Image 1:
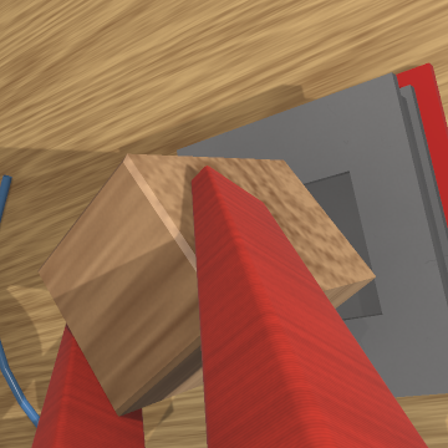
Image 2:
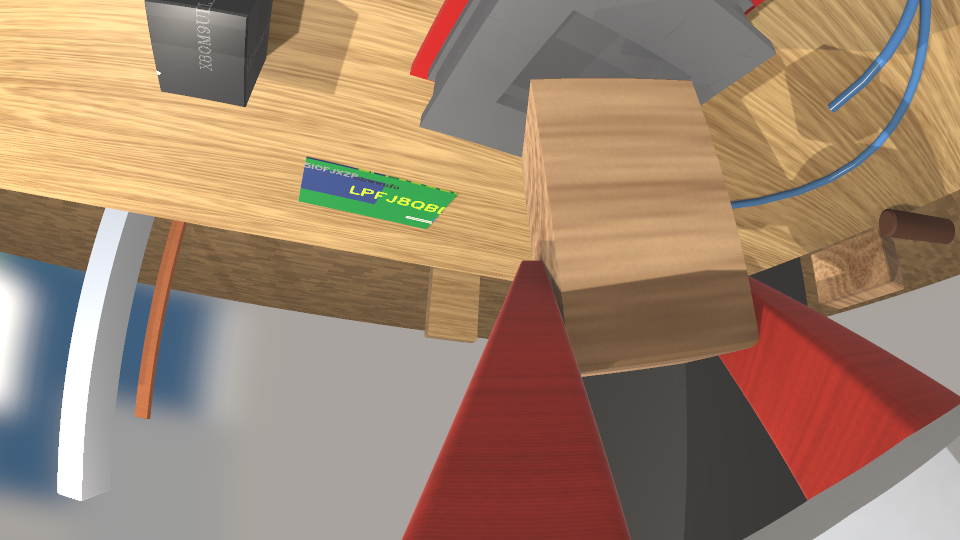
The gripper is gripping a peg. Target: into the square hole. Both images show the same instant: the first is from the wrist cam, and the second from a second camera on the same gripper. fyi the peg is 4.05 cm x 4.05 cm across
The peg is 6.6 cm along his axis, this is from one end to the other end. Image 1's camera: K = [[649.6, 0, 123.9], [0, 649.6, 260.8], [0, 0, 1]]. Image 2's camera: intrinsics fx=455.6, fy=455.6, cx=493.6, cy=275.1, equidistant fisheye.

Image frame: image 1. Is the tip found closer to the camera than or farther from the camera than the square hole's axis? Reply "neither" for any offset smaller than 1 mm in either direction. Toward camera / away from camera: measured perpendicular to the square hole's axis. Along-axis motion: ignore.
neither
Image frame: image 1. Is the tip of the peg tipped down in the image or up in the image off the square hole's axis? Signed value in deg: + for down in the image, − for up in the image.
0
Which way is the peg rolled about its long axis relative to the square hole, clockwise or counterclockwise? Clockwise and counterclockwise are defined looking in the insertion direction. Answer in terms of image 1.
counterclockwise
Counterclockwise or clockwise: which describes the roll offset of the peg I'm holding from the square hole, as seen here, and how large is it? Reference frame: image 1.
Counterclockwise, 26°.
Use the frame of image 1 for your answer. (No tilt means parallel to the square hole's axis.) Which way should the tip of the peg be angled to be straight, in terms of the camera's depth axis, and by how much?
Away from the camera, 8°
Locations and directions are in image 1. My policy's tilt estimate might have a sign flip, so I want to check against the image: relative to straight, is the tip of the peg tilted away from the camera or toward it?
The tip is tilted toward the camera.
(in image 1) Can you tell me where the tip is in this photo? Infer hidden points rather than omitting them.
(279, 261)
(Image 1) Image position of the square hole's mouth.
(296, 257)
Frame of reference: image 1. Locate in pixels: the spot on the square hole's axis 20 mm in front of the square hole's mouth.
(269, 261)
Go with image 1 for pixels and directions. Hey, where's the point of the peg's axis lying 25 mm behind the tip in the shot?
(228, 270)
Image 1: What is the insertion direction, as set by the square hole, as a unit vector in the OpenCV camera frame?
[0.58, -0.07, 0.81]
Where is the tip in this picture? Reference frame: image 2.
(598, 121)
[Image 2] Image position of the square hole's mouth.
(592, 87)
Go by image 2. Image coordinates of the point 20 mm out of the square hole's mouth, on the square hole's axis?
(598, 142)
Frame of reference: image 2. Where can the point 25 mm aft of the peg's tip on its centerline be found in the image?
(615, 203)
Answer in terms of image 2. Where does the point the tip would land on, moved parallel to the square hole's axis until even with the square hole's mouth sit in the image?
(594, 86)
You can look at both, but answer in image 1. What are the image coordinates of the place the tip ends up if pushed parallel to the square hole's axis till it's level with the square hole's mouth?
(295, 258)
